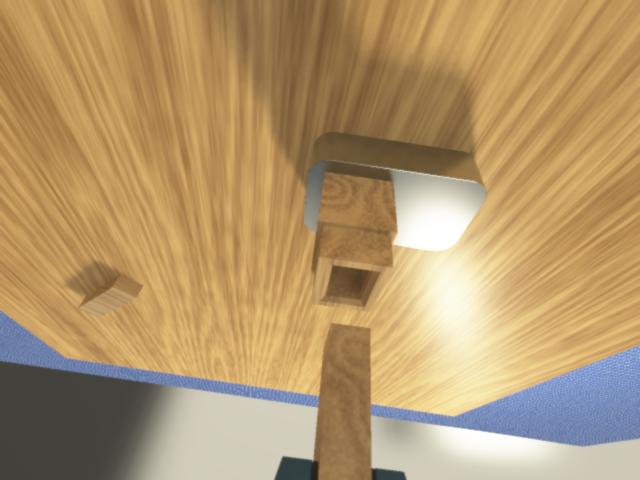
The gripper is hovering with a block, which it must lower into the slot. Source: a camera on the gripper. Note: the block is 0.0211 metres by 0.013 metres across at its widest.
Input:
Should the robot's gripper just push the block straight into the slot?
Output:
Yes. It's lined up and straight, so push it straight in.
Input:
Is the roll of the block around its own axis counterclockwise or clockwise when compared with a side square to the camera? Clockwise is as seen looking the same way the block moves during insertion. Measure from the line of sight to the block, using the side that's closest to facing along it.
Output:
Clockwise
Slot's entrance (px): [347, 287]
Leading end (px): [345, 338]
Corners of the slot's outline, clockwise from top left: [332, 268], [373, 274], [360, 304], [324, 299]
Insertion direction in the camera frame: [0.10, -0.76, 0.64]
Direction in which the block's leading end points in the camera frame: [0.09, -0.76, 0.64]
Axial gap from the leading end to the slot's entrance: 20.7 mm
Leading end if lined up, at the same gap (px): [345, 338]
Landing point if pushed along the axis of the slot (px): [347, 287]
